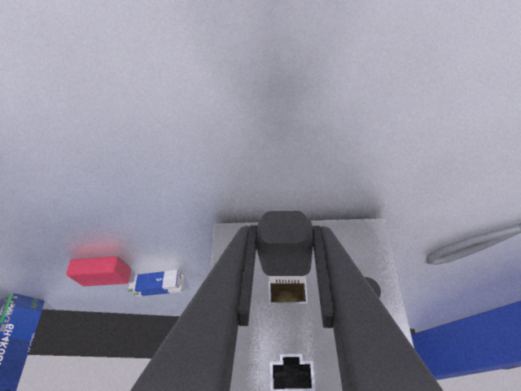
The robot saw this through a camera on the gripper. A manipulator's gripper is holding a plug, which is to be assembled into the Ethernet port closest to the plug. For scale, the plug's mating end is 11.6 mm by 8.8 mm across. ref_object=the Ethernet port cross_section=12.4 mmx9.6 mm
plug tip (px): (287, 273)
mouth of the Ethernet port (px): (287, 292)
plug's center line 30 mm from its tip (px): (284, 238)
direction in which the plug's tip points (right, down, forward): [0.08, 0.48, 0.87]
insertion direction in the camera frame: [0.04, 0.55, 0.83]
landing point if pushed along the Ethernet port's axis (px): (287, 285)
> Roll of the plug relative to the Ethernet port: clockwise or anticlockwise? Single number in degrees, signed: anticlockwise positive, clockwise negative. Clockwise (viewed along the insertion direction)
-2
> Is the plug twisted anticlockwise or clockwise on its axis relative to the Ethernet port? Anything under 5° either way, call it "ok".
ok
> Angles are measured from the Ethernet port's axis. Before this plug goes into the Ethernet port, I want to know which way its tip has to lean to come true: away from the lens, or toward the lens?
Toward the lens
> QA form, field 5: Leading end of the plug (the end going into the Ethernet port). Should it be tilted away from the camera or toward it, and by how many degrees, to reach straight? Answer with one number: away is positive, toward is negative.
-5°
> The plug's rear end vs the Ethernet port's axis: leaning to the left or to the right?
left
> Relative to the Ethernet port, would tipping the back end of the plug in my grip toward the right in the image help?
Yes
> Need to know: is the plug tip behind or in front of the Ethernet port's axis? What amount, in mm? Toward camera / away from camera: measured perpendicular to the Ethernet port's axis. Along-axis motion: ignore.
behind, 2.5 mm
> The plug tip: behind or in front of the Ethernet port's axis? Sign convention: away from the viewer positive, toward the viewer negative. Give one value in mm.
2.5
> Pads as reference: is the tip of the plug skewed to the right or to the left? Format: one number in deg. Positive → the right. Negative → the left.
2
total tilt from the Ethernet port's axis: 5°
